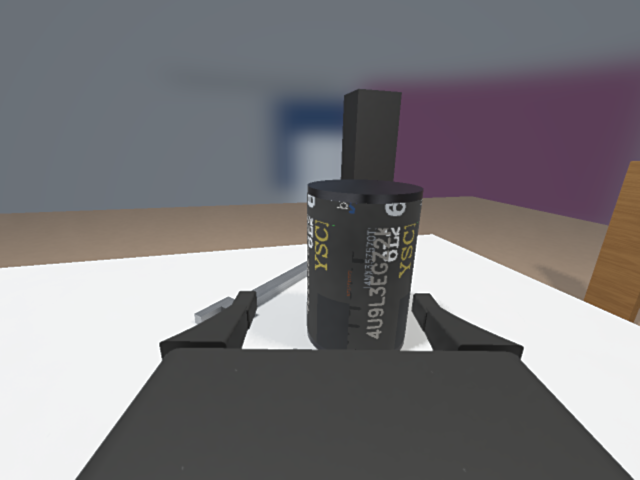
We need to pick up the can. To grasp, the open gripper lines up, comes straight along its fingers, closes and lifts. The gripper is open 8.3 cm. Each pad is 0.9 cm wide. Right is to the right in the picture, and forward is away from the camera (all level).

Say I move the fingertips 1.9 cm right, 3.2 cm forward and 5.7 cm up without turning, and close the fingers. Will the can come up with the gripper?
No.

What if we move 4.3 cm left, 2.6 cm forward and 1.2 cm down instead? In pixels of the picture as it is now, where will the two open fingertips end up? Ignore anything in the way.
(198, 295) and (329, 297)

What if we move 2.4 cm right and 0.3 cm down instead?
(301, 306) and (455, 308)
